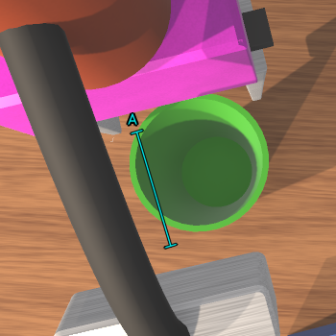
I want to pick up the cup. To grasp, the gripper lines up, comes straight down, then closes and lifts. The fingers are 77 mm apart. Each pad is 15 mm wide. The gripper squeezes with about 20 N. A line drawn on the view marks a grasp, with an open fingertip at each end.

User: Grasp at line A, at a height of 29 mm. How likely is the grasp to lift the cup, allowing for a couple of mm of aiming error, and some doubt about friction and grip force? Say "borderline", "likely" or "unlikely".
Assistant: unlikely
